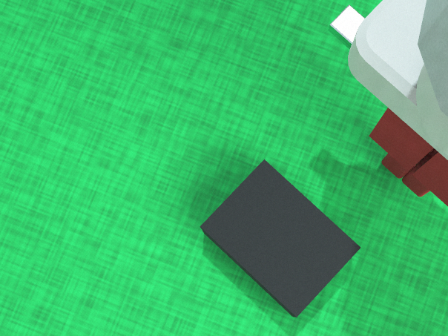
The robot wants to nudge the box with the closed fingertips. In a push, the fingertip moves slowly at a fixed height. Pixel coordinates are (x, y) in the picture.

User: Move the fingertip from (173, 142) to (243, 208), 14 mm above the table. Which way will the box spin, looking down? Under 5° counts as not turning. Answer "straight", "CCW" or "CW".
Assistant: straight
